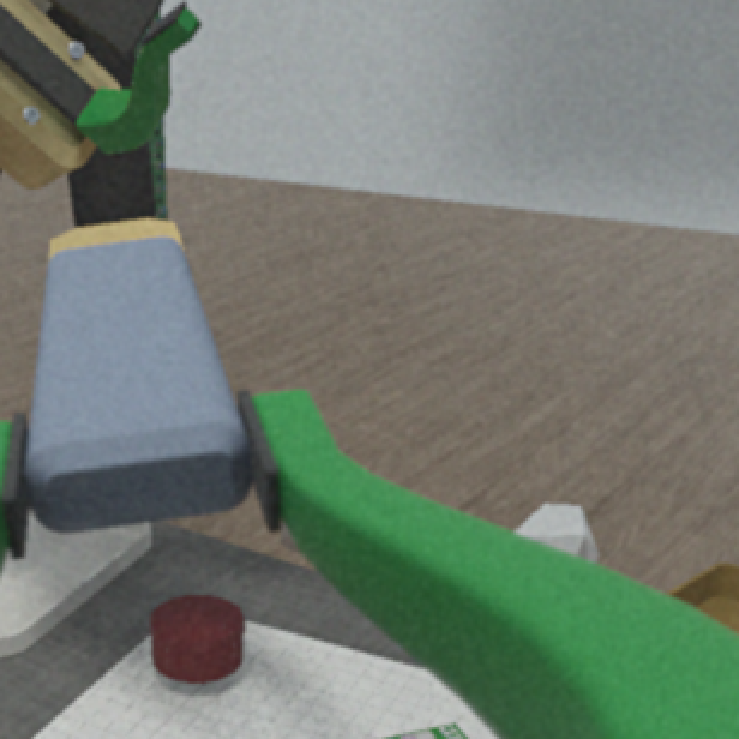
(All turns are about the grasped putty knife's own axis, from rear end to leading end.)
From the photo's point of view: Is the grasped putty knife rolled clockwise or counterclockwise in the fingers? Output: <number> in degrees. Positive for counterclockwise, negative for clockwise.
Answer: 2
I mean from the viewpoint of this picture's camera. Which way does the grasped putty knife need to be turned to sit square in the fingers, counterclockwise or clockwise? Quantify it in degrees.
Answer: Clockwise, 2 degrees
